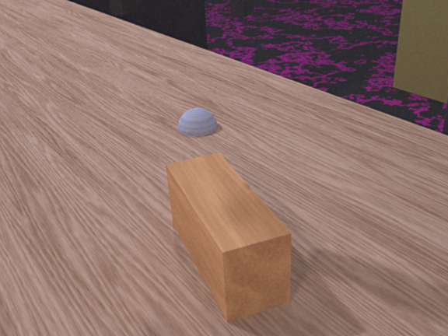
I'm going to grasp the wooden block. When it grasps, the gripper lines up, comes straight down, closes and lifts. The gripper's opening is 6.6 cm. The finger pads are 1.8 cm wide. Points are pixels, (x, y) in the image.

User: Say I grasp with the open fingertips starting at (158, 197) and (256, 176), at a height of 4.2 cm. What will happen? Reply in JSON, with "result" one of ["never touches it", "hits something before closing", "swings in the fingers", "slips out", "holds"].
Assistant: {"result": "holds"}
